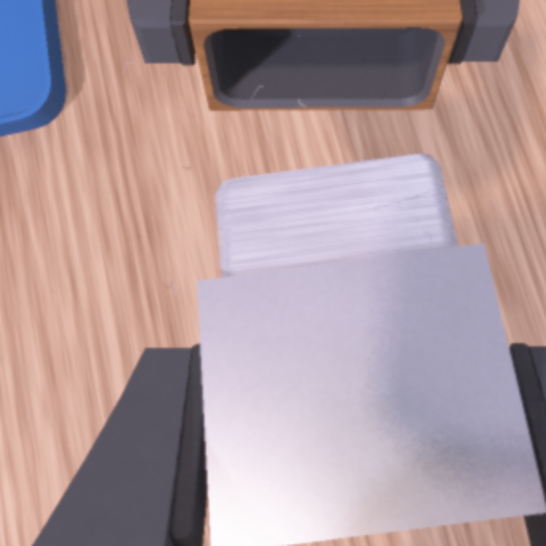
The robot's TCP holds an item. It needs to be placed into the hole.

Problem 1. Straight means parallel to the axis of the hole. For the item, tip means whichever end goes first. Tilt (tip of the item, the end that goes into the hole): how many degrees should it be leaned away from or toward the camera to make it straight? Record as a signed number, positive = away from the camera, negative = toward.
3.2°
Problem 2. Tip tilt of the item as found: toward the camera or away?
As found, the tip is tilted 3.2° toward the camera.
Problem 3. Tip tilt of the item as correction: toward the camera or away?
As correction, the tip should be tilted 3.2° away from the camera.
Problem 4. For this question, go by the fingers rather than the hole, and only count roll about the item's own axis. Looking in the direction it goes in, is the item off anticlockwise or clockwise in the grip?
anticlockwise
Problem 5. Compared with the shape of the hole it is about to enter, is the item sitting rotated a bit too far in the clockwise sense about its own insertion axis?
No
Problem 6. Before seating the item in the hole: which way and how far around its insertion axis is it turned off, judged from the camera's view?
counterclockwise 3.9°
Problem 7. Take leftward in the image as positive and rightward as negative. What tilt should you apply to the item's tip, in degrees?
-6.3°
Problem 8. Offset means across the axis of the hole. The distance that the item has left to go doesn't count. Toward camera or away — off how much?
5 mm away from the camera.
